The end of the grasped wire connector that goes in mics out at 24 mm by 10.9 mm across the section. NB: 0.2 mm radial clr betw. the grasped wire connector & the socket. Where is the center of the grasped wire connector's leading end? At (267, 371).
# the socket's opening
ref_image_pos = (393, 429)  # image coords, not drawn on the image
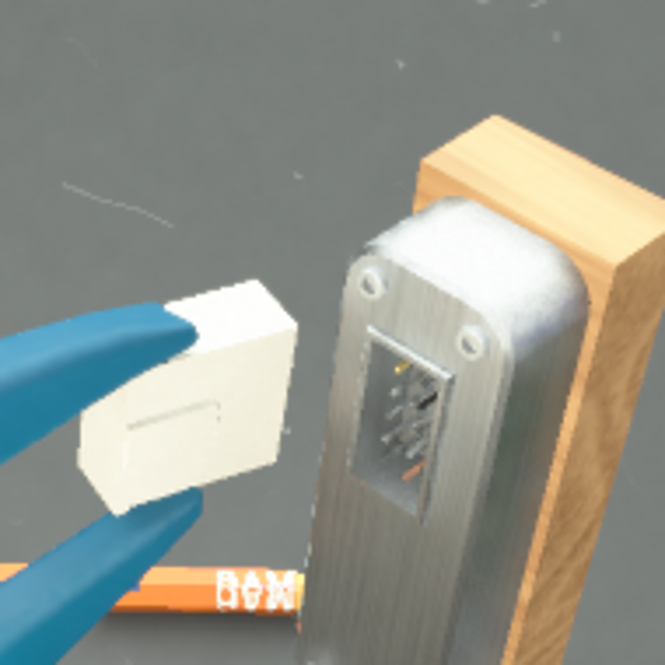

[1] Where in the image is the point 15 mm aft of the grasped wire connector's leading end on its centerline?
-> (171, 400)
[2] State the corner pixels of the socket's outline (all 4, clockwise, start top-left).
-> (372, 339), (440, 380), (414, 516), (351, 474)
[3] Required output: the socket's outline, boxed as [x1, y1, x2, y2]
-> [351, 339, 440, 516]
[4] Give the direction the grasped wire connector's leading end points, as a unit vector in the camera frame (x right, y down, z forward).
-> [0.92, -0.28, 0.28]
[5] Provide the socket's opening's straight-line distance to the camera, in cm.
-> 27.0 cm
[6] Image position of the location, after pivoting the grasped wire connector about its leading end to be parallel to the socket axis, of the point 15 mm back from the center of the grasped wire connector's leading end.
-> (191, 422)
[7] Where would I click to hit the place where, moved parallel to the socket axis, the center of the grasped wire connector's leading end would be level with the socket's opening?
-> (289, 357)
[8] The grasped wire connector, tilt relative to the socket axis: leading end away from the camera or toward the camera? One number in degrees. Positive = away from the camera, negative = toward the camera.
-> -7.6
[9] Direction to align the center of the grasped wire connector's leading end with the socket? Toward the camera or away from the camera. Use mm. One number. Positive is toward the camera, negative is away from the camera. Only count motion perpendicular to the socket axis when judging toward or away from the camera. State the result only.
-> 10
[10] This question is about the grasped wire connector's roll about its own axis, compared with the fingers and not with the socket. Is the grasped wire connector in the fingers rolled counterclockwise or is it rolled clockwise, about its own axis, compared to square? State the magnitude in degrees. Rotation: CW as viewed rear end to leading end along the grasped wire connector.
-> 5.5° clockwise
